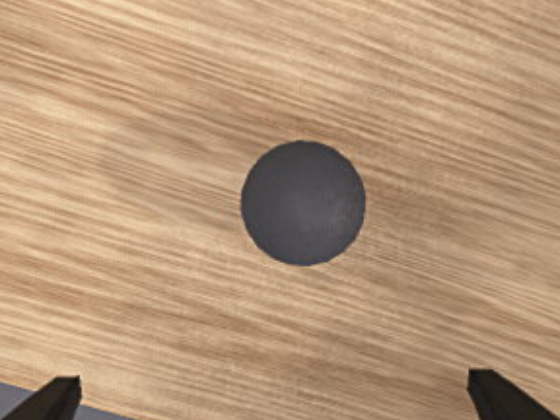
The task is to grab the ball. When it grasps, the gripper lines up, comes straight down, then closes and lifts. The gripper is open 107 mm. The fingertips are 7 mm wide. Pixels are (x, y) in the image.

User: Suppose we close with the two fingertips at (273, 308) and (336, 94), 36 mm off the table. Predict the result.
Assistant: It's held firmly, and lifts cleanly.
